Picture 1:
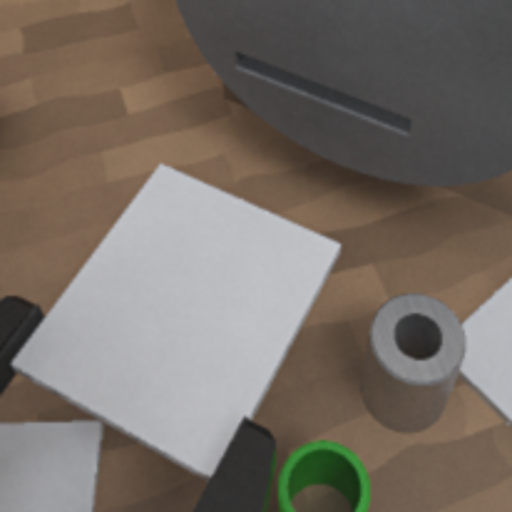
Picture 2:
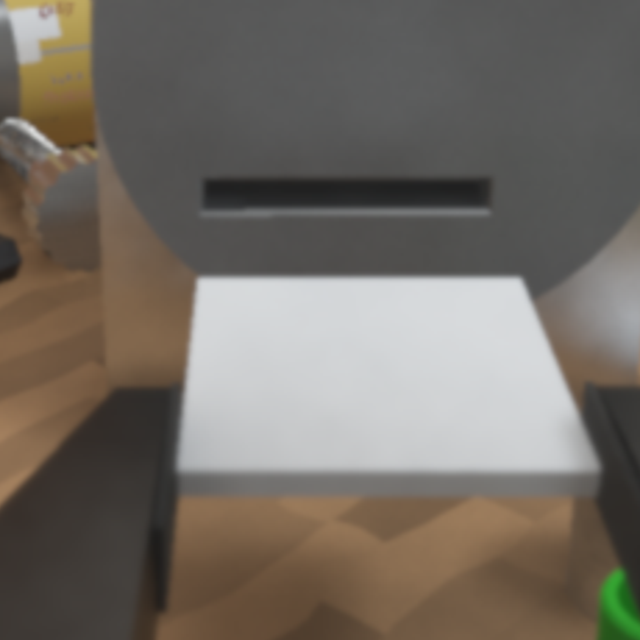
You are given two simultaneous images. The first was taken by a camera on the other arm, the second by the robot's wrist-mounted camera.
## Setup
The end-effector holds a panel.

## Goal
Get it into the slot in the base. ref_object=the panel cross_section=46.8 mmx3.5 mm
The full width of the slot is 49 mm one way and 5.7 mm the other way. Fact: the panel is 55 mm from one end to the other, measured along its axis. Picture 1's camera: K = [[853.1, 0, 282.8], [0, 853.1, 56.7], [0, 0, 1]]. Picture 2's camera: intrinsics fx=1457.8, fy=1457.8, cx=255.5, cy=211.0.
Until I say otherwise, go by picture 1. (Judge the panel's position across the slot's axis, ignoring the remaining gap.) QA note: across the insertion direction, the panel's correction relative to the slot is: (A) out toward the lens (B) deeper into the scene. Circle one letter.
A

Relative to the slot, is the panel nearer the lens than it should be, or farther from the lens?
Farther

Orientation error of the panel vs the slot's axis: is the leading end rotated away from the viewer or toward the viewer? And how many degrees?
0°

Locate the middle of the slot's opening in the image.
(319, 92)

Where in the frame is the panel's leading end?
(248, 206)

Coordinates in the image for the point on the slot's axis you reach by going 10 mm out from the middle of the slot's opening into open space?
(301, 119)

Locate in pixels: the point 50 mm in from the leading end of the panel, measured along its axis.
(123, 401)

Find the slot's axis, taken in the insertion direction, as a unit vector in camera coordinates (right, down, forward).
[0.46, -0.65, 0.60]

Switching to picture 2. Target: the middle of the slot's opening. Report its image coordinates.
(345, 196)

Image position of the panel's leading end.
(358, 289)

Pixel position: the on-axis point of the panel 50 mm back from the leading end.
(385, 462)

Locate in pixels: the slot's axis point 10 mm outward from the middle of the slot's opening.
(348, 216)

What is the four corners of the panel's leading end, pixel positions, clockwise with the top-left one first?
(198, 278), (519, 277), (518, 299), (198, 300)

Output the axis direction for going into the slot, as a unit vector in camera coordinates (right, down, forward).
[0.01, -0.35, 0.94]

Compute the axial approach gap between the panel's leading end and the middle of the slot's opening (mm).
37.7 mm

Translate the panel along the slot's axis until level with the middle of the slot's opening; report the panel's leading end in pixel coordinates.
(345, 200)

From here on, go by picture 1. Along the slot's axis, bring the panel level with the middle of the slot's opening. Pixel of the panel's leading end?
(319, 94)
